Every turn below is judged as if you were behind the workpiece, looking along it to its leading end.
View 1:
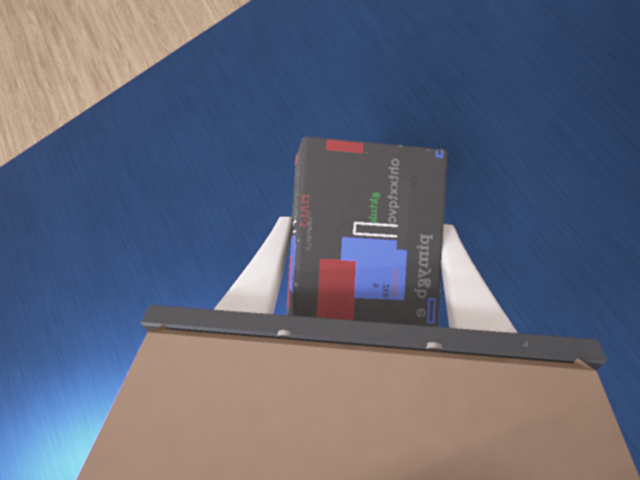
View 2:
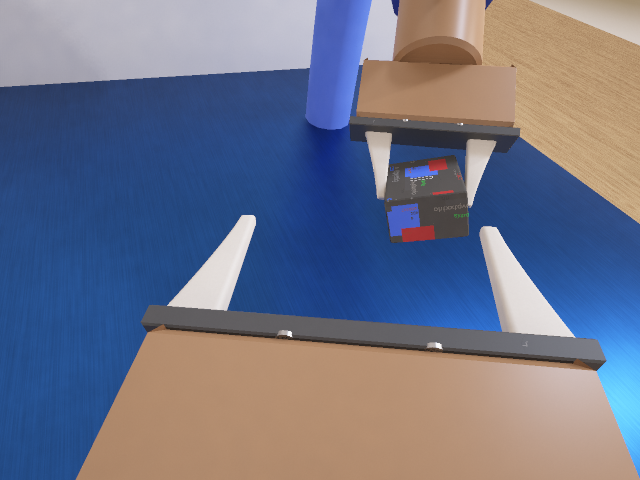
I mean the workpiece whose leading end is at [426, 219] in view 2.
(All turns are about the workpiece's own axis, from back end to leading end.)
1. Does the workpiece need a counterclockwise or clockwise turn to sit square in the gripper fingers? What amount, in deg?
counterclockwise, 14°

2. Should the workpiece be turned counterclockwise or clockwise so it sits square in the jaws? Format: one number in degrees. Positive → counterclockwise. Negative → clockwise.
14
